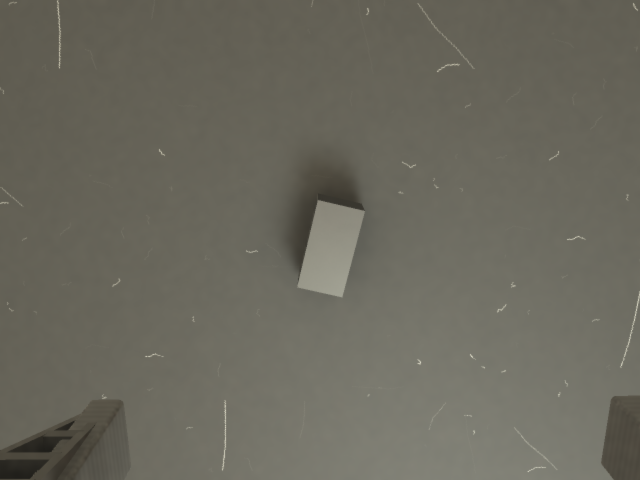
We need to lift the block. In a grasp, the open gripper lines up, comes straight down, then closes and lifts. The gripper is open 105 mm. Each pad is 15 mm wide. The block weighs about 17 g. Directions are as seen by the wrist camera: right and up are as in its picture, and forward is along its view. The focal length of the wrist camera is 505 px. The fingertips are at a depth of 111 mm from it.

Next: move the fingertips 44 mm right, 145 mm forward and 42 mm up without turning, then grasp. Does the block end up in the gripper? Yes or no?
No
